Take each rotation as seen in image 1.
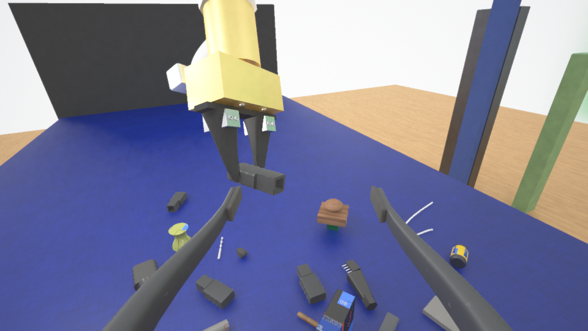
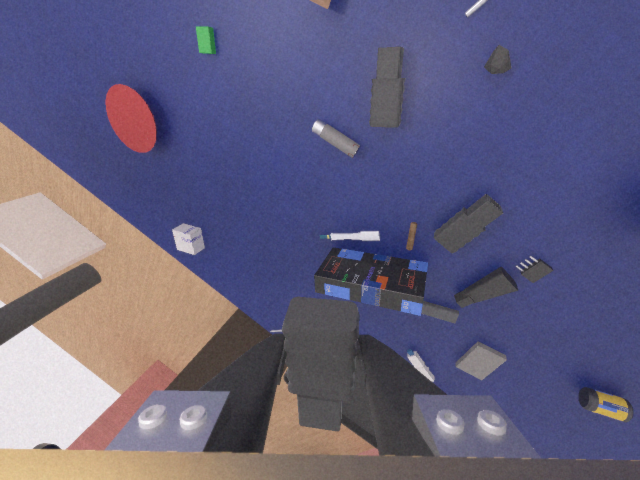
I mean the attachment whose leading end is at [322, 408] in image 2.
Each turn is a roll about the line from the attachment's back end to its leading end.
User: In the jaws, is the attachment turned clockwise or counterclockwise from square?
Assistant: counterclockwise

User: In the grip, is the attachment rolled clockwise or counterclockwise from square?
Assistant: counterclockwise
